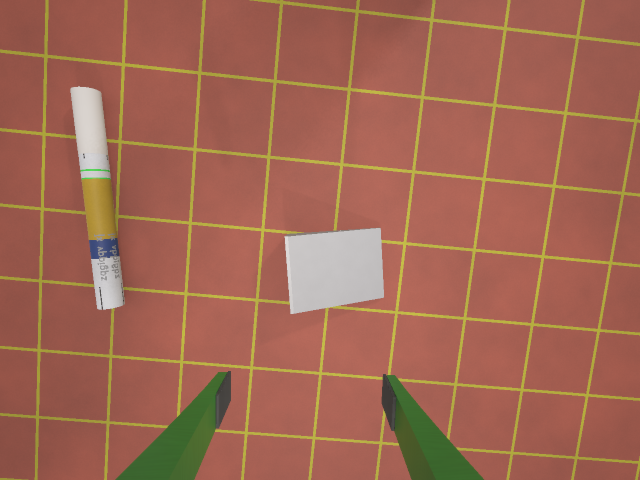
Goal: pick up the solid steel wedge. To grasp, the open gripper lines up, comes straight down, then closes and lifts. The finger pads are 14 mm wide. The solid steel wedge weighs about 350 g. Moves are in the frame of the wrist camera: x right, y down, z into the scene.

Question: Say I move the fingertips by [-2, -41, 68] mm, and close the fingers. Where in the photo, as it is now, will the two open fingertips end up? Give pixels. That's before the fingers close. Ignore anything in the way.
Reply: [255, 277] and [359, 279]

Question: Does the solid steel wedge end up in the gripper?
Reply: No
